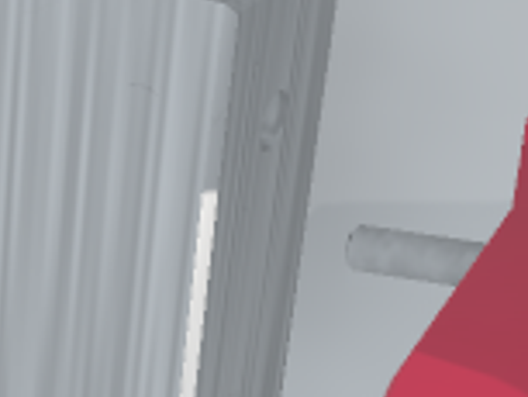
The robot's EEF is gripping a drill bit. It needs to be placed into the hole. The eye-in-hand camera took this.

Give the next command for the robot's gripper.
Swing the drill bit's tail end 8° toward the bottom of the picture and 10° to the far side, pivoting on its leading end. Move the drill bit 7.2 mm toward the top of the picture and 2.7 mm to the far side. Then slide it straight in.
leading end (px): (354, 247)
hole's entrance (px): (274, 120)
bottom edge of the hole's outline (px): (263, 151)
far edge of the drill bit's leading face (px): (364, 248)
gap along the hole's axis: 9.6 mm
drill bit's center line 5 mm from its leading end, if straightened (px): (419, 266)
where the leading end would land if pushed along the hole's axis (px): (230, 210)
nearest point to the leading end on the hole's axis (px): (394, 155)
